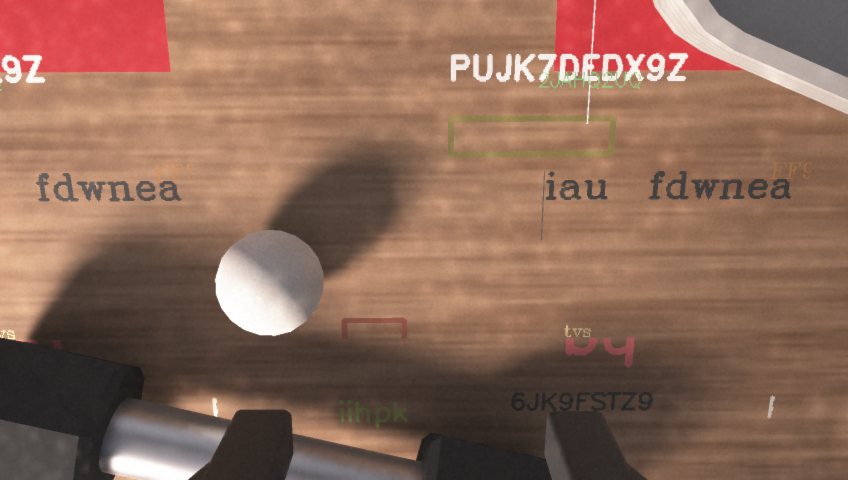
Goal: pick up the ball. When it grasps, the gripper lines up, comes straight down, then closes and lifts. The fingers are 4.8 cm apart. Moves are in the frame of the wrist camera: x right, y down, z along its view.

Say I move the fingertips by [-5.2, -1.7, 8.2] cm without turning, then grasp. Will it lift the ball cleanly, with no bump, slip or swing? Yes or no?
Yes

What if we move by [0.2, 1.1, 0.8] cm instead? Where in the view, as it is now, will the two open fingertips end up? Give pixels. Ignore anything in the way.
[312, 475] and [550, 476]

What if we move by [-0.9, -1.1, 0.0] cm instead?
[246, 376] and [498, 378]

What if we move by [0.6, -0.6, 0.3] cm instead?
[329, 396] and [575, 397]

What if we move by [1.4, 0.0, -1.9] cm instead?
[354, 468] and [651, 469]
